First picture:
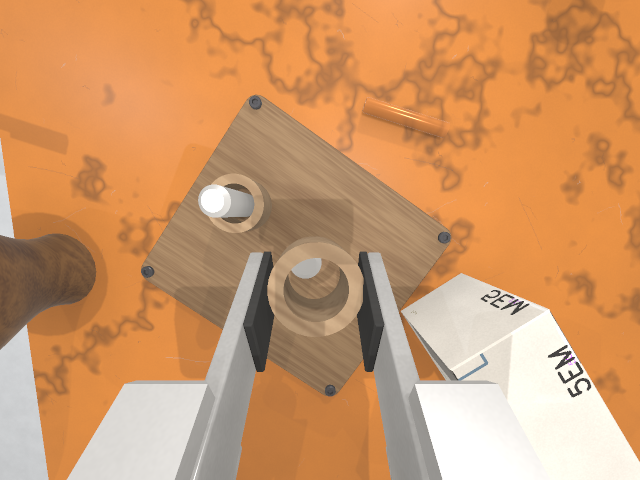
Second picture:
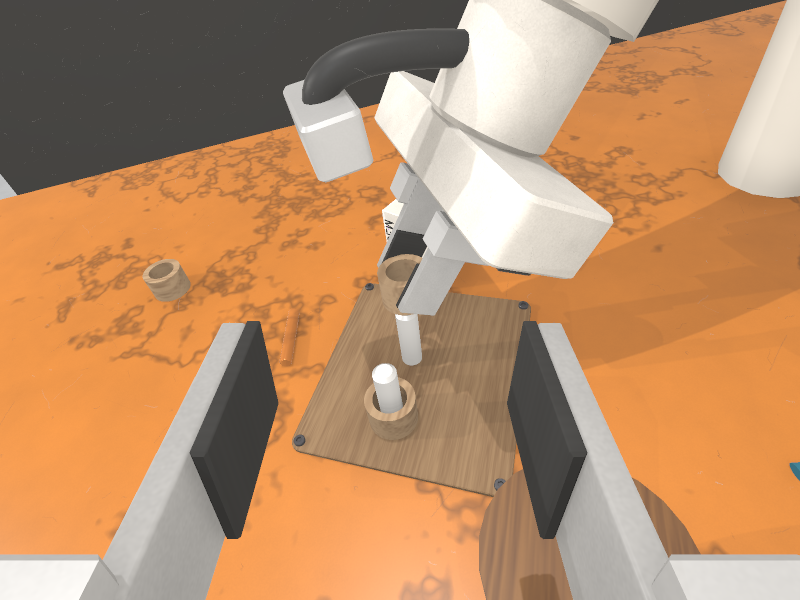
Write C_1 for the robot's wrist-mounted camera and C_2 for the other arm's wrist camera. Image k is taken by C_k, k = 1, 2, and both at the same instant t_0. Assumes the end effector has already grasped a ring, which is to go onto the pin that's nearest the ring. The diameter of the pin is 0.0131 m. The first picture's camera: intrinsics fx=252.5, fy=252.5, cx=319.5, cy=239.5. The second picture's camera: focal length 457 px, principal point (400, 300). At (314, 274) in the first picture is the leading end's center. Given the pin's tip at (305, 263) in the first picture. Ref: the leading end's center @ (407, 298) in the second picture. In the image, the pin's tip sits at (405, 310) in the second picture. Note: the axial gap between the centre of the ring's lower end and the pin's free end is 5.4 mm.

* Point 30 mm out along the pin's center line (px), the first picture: (298, 284)
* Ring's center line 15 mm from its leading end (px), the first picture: (315, 284)
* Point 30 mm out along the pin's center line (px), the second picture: (400, 272)
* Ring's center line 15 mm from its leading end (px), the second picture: (404, 278)
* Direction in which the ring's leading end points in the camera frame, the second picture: [0.12, 0.73, 0.67]
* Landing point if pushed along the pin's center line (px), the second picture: (408, 304)
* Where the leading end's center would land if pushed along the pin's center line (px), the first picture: (314, 270)
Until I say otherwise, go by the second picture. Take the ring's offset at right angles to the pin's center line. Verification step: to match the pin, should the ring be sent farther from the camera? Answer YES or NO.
NO
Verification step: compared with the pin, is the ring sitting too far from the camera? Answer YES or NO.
YES
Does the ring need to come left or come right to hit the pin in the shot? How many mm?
Left, 1.8 mm
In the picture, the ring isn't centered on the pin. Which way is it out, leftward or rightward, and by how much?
Rightward, 1.8 mm
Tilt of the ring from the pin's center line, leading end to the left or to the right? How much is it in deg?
1 deg right
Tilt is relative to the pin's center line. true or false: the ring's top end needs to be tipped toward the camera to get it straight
true
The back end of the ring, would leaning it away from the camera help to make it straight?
No
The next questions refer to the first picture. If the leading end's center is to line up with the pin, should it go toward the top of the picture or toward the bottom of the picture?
Up
